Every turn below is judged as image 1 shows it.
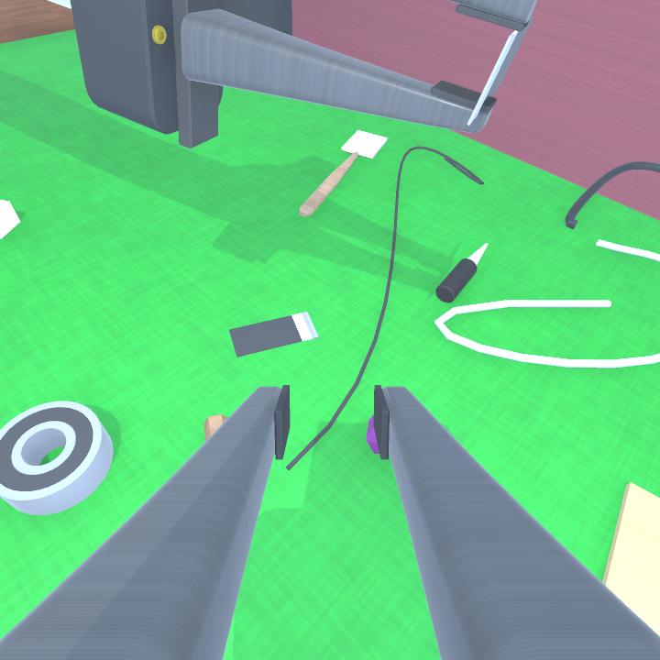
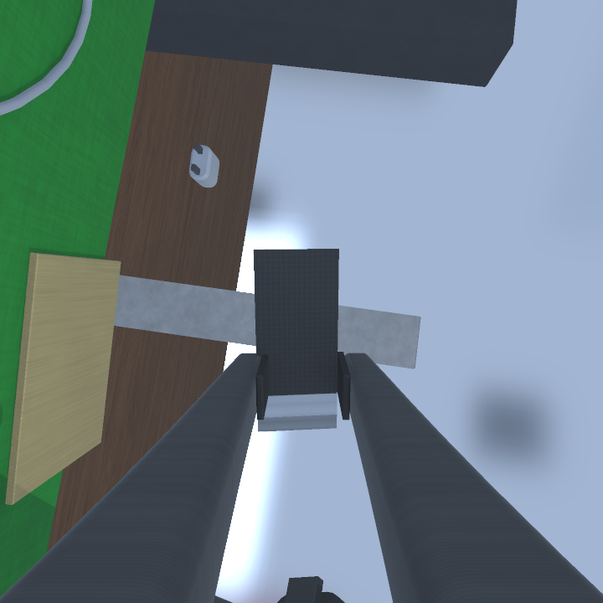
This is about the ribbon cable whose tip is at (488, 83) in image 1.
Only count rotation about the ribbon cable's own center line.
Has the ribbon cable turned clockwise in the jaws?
yes
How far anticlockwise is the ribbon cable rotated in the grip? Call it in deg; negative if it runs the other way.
-5.1
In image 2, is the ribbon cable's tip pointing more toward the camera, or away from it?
away
